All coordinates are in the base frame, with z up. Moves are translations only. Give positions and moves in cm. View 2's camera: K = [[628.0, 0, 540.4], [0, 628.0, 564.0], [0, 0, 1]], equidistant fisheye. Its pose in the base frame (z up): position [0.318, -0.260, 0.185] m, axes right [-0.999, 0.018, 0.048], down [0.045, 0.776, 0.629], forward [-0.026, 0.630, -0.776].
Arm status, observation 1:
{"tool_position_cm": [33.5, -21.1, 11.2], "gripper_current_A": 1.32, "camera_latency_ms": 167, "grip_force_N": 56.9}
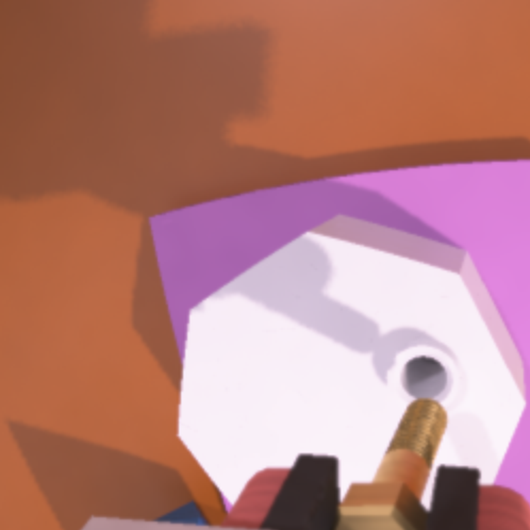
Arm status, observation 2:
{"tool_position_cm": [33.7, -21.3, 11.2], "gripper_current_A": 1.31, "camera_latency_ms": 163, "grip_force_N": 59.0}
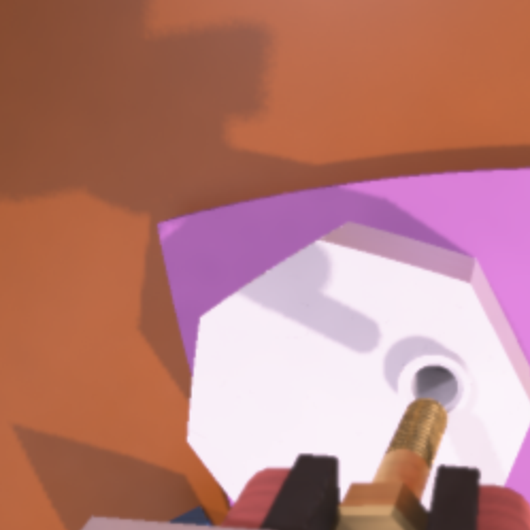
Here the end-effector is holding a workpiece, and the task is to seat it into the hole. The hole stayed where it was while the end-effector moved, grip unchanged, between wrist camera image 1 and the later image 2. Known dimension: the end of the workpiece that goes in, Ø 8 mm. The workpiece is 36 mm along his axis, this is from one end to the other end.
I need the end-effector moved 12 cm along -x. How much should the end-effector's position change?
[-12.0, 0.0, 0.0]

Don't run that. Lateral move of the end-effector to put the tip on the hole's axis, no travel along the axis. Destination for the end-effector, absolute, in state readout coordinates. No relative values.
[33.7, -21.3, 11.2]

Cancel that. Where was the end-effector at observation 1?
[33.5, -21.1, 11.2]
